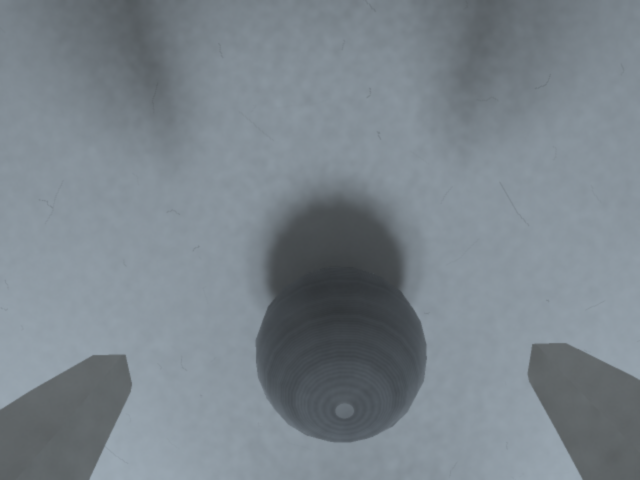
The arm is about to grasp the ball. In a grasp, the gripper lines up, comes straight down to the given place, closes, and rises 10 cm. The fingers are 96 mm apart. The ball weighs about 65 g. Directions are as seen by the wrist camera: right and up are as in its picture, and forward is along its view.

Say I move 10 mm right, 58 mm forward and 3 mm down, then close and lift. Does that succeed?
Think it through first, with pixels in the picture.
Open fingertips: [221, 334] and [484, 327]
Their height above the table: 22 mm
Way in: clear.
The fingers overlap it by 37 mm from their tips.
Width at the pads: 58 mm
Once gripped, the pads press on it head-on.
Weight: about 65 g
Center of mass: [340, 350], 3 mm horizontally from the middle of where it's gripped
The pads can hold that.
Answer: Yes

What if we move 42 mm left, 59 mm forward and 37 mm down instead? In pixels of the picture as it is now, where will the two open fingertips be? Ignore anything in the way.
[80, 423] and [340, 417]
